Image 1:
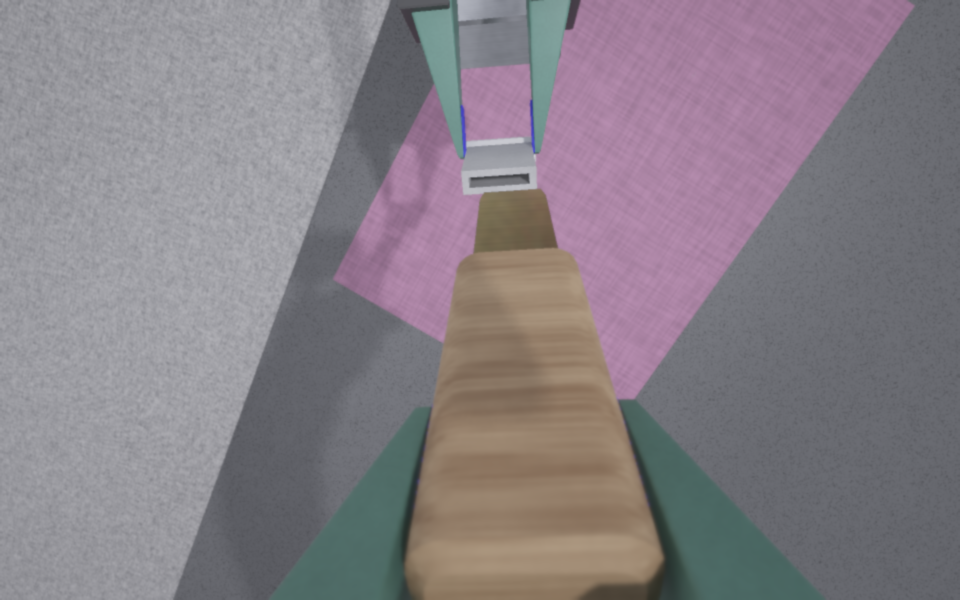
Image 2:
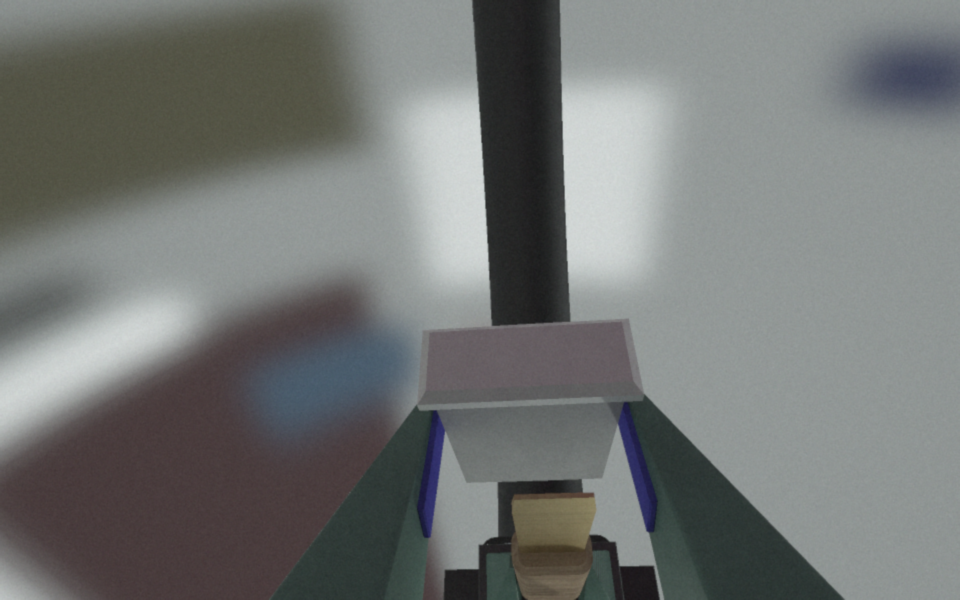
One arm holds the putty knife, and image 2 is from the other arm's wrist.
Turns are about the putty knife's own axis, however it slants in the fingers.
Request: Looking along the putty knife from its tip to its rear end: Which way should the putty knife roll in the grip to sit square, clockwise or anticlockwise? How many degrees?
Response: 0°
